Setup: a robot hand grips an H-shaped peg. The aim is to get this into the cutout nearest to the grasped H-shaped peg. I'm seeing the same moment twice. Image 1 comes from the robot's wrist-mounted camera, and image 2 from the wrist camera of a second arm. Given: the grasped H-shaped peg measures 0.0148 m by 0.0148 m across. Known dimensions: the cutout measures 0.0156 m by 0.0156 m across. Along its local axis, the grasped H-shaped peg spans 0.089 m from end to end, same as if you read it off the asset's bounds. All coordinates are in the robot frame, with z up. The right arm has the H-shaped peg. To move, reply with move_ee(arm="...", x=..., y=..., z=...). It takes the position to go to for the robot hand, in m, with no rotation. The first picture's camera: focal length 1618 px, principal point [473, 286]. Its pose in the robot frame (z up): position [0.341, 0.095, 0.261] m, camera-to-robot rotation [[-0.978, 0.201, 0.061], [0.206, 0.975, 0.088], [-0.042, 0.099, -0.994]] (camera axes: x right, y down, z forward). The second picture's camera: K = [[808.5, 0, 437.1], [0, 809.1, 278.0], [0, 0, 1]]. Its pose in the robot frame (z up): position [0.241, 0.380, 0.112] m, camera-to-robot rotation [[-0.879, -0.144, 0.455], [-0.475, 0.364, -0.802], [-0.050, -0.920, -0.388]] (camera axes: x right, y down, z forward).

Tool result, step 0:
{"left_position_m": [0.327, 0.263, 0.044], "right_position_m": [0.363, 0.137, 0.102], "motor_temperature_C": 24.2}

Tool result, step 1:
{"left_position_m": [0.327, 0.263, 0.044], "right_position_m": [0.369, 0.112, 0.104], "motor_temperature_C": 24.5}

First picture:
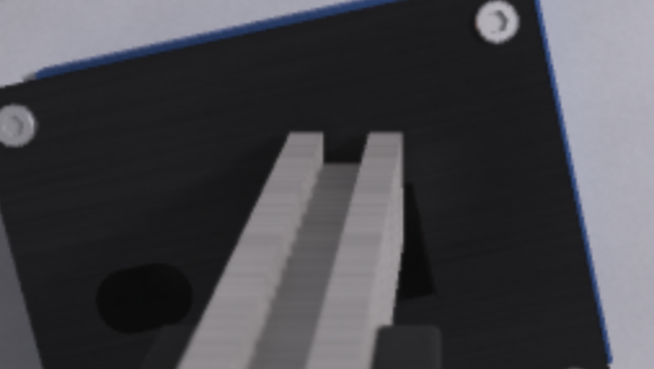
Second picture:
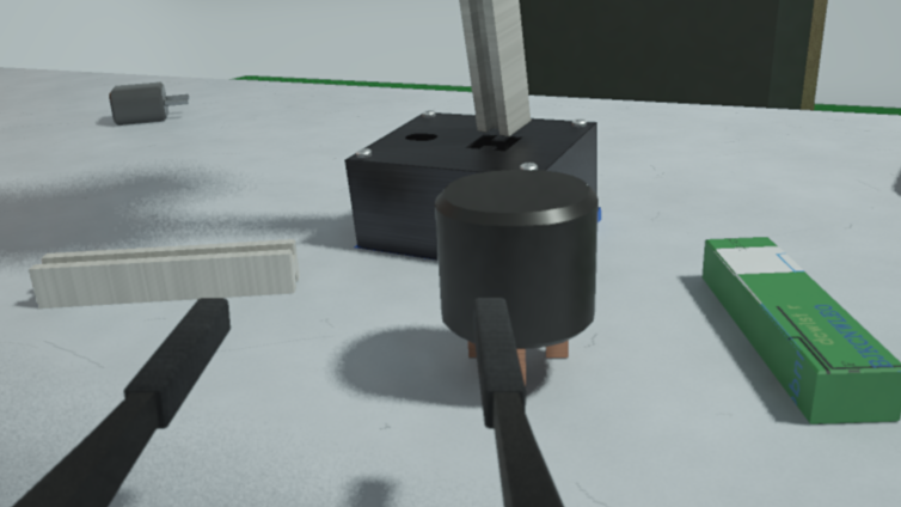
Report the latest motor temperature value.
24.5 C
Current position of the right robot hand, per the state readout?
[0.369, 0.112, 0.104]
